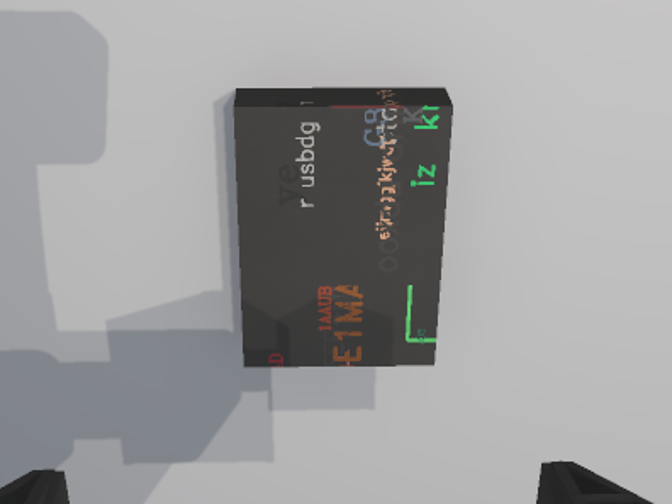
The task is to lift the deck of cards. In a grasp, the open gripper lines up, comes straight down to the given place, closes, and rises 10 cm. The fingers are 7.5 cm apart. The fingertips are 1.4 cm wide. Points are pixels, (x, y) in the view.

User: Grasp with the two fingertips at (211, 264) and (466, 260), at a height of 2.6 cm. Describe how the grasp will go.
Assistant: The fingers miss it, and close on air.
